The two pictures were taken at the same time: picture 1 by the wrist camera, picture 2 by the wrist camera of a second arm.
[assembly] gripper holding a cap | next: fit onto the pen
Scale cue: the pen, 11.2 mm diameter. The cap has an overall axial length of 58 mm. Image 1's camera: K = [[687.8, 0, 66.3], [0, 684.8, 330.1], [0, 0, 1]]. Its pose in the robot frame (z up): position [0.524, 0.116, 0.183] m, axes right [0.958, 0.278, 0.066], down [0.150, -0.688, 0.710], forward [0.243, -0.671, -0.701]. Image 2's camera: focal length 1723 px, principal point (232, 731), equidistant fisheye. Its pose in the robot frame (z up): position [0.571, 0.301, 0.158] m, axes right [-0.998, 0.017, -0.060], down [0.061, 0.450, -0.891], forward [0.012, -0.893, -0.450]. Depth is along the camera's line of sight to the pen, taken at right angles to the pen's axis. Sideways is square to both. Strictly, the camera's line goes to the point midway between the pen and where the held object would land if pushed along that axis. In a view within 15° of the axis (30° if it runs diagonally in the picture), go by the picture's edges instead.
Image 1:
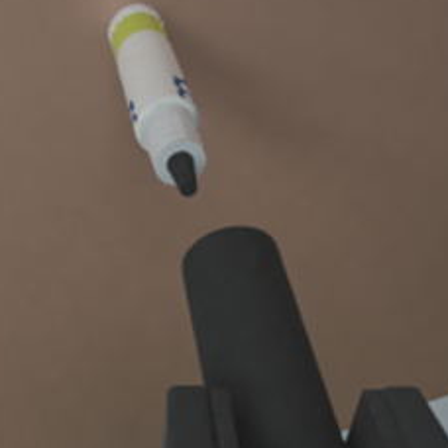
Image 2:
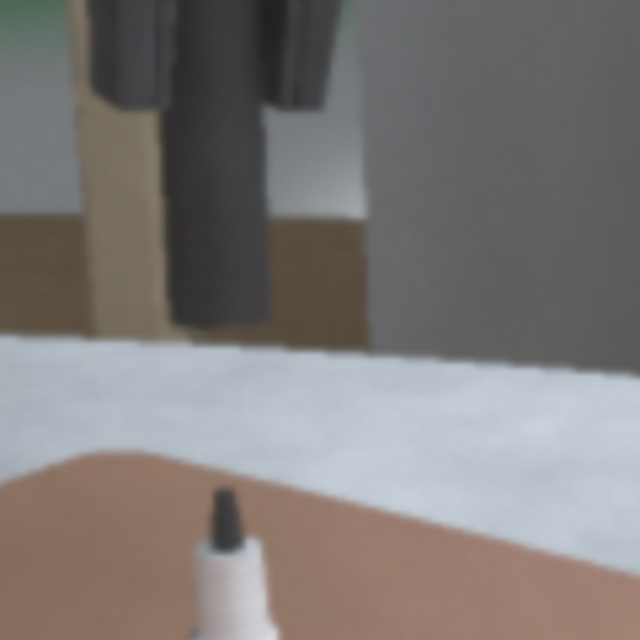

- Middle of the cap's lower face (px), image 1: (229, 261)
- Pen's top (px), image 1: (189, 189)
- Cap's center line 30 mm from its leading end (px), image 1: (272, 423)
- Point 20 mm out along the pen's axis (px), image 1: (211, 256)
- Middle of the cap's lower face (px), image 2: (220, 321)
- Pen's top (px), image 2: (224, 490)
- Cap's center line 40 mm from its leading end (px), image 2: (207, 42)
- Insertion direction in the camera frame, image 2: [0.06, 0.89, 0.45]
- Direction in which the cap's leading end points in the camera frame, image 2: [0.04, 0.92, 0.39]
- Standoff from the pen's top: 27.4 mm
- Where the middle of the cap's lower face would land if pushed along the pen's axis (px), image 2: (231, 500)
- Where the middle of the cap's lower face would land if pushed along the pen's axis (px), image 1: (194, 166)
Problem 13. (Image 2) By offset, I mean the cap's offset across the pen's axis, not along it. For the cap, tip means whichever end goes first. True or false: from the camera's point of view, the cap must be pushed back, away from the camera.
True
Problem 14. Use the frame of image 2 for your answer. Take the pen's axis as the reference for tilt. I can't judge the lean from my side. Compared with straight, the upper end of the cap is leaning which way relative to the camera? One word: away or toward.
away
